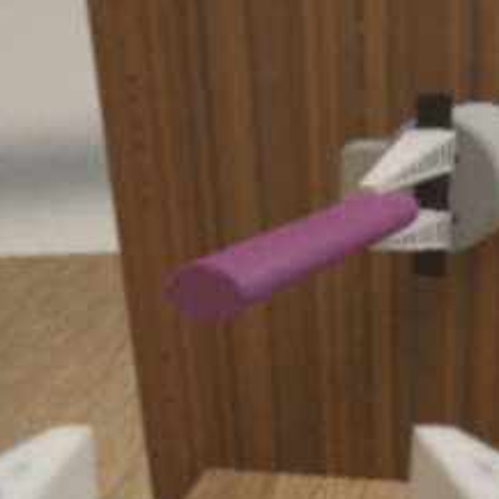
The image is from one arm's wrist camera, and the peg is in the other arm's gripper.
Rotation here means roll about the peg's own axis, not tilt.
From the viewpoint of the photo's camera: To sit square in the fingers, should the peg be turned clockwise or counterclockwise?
Clockwise

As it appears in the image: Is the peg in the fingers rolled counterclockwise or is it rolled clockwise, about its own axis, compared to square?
Counterclockwise

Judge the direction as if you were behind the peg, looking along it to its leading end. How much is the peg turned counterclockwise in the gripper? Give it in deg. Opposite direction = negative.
-10
